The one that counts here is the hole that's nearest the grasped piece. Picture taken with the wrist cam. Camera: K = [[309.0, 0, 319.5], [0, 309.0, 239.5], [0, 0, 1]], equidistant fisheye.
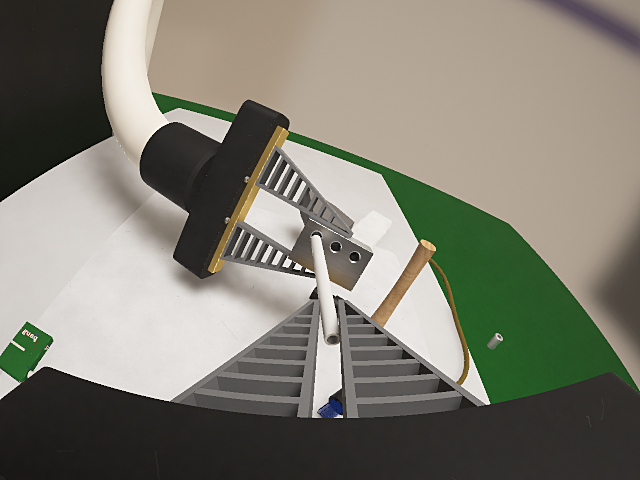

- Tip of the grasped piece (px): [315, 239]
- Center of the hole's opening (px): [316, 236]
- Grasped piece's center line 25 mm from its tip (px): [318, 257]
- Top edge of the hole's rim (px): [316, 231]
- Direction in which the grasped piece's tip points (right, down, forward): [-0.08, -0.40, 0.91]

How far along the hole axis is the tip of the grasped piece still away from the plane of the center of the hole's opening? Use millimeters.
Hard to tell from nearly end-on: about 9 to 31 mm. A side view would help.
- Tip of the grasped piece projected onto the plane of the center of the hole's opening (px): [316, 236]
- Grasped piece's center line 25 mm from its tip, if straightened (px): [313, 248]

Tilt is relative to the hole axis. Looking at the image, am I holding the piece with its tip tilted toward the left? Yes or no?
Yes

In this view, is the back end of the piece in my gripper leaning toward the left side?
No

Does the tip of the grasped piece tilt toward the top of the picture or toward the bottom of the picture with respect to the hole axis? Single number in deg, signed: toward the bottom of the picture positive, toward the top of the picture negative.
-13
